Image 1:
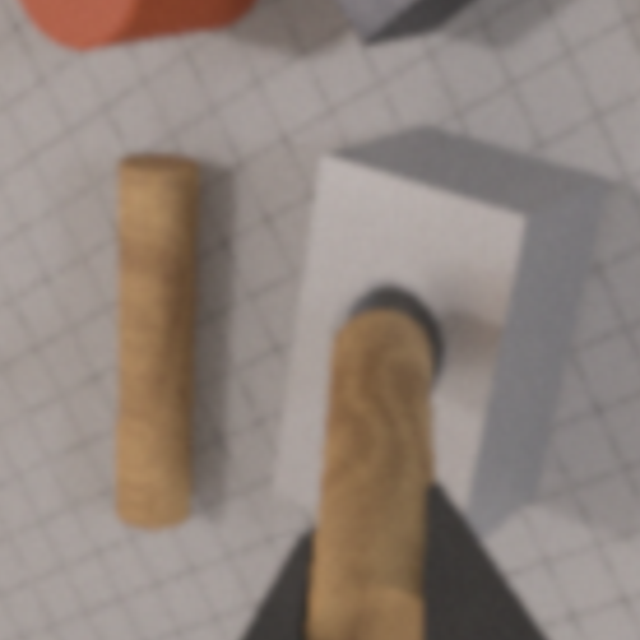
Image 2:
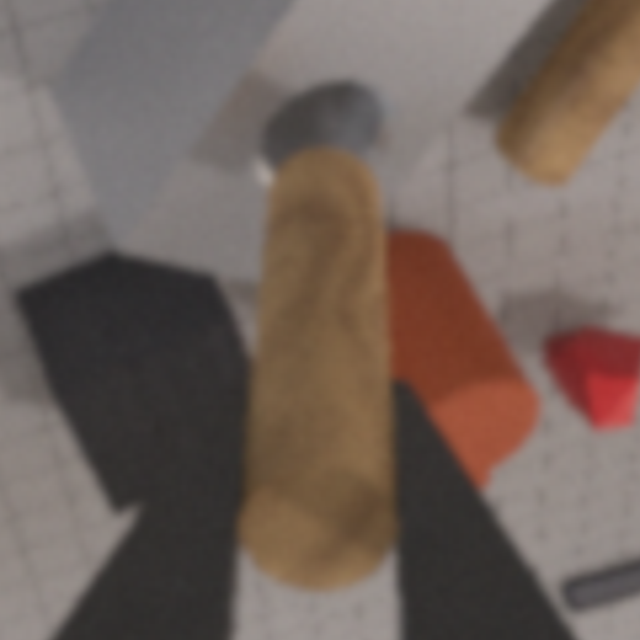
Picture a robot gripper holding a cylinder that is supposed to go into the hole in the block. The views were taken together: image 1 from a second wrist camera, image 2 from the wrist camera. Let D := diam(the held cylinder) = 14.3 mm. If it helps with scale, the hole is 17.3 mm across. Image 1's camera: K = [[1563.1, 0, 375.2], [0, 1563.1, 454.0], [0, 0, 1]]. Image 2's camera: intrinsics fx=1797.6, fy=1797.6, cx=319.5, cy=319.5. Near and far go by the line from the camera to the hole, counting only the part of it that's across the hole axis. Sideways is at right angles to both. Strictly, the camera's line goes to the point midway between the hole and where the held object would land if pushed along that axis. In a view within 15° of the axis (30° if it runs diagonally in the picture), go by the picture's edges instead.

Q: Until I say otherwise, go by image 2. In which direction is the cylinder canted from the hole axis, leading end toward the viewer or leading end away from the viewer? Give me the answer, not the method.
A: away

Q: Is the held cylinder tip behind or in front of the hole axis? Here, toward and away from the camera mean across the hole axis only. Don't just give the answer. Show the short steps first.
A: Image 2: leading end at (323, 200), hole at (326, 139)
Image 1: leading end at (380, 355), hole at (389, 344)
Let g be the gap along the axis, d the offset away from image 2's camera, and s the offset to the right in image 2
s ≈ -4.0 mm
In image 2 it looks 6.4 mm out along the axis: 0.74 g + 0.67 d + 0.01 s = 6.4
In image 1 it looks 0.9 mm across the axis (down is positive): -0.97 d + 0.24 s = 0.9
Solving: g = 10.4 mm, d = -1.9 mm
So: in front

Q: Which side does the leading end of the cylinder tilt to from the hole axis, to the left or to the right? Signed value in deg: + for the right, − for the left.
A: 12

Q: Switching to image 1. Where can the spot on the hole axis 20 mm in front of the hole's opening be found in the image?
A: (321, 380)

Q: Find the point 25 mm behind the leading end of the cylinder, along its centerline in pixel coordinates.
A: (379, 440)

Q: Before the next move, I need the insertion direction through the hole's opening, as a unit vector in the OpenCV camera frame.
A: [0.48, -0.31, 0.82]

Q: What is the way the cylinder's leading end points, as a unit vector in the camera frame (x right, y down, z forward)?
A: [0.01, -0.49, 0.87]

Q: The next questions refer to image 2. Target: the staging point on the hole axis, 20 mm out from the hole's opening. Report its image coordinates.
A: (385, 245)

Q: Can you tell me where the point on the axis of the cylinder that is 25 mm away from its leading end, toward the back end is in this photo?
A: (322, 297)

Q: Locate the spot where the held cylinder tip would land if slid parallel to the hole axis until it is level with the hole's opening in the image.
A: (294, 145)

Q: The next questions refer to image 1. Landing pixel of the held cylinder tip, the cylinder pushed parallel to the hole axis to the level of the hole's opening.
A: (413, 337)

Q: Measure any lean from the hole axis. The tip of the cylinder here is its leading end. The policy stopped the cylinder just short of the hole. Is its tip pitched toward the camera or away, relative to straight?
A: Its tip is pitched away from the camera.

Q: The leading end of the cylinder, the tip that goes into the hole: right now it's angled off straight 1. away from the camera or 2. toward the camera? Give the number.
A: 1
